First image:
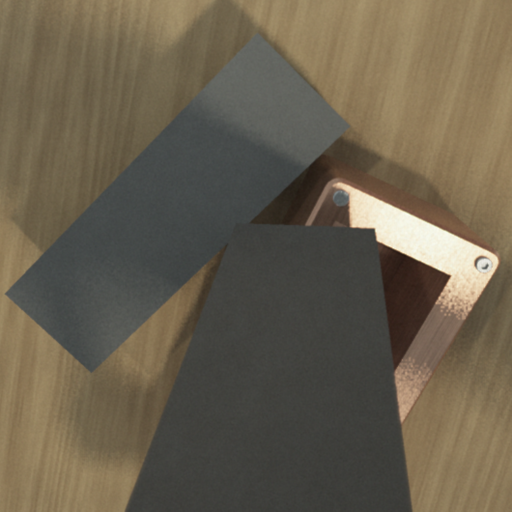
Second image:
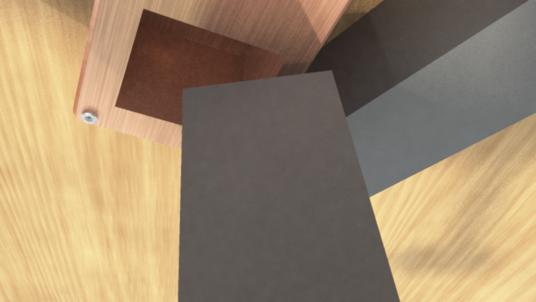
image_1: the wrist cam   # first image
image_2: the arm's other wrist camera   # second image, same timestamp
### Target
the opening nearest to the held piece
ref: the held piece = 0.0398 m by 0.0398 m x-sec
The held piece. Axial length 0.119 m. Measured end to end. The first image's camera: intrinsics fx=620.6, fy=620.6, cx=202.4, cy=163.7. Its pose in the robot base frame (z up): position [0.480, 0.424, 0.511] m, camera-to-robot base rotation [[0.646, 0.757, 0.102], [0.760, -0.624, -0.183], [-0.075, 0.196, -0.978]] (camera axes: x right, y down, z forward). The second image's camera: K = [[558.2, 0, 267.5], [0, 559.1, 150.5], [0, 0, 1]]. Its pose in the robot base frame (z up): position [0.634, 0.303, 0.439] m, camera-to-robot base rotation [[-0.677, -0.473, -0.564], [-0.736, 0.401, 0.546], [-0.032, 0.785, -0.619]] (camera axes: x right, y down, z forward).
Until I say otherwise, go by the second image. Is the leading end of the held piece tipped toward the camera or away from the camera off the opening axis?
Away
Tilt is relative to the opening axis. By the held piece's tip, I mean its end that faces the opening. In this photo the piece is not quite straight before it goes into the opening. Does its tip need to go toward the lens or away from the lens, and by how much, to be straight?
Toward the lens, 8°
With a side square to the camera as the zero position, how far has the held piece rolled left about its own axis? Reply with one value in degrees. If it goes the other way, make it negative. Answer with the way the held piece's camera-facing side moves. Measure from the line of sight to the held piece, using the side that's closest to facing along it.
-1
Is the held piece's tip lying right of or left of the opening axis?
Right
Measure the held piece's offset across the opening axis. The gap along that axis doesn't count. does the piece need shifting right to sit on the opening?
no
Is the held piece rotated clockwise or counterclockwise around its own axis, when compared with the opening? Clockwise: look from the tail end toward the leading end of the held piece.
Counterclockwise
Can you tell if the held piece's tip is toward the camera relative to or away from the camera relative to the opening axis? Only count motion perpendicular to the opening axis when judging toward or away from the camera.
Away
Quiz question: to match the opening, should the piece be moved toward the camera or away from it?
Toward it
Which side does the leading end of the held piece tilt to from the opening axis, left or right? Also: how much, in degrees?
Left, 6°
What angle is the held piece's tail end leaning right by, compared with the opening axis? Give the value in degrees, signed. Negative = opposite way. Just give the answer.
6
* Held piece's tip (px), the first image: [304, 286]
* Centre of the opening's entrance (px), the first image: [363, 302]
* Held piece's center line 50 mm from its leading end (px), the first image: [292, 397]
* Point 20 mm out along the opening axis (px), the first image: [375, 331]
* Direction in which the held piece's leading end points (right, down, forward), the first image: [0.20, -0.31, 0.93]
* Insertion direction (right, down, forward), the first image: [0.08, -0.20, 0.98]
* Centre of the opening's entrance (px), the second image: [196, 83]
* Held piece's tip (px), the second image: [263, 134]
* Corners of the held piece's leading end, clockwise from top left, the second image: [182, 88], [331, 70], [332, 172], [206, 188]
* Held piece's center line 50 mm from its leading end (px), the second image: [283, 283]
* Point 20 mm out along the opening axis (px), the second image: [188, 136]
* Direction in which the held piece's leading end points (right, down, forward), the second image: [-0.09, -0.69, 0.71]
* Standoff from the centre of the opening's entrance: 11.5 mm
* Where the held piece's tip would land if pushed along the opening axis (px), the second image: [265, 105]
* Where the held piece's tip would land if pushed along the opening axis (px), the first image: [301, 272]
